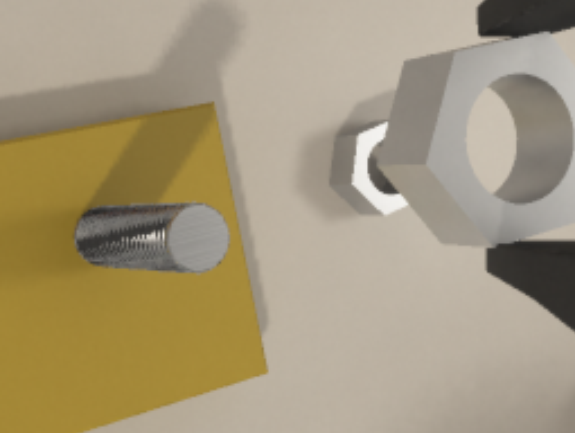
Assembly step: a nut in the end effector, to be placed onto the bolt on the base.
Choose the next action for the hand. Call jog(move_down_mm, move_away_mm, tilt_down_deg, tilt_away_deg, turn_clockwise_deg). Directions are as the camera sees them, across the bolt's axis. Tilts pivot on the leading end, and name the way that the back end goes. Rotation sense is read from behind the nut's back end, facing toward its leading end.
jog(11.2, 10.3, -1, 5, 0)
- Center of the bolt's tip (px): (199, 237)
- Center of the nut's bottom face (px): (466, 141)
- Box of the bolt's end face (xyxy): [167, 203, 230, 272]
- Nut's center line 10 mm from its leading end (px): (520, 138)
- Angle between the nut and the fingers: 12°
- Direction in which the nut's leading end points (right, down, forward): [-0.48, -0.05, 0.88]
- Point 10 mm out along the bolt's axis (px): (226, 238)
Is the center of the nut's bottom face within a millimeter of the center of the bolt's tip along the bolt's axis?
No
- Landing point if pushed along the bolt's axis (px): (137, 171)
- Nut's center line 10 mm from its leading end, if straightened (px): (528, 136)
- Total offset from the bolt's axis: 15.2 mm
